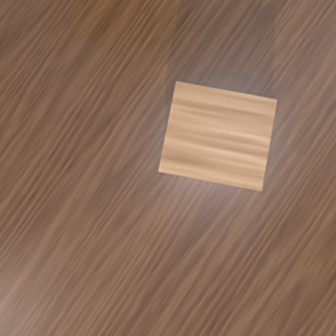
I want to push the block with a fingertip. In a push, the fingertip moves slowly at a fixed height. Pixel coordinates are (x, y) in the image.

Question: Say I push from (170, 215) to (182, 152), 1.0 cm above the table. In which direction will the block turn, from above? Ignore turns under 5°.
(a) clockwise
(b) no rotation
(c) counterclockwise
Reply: a
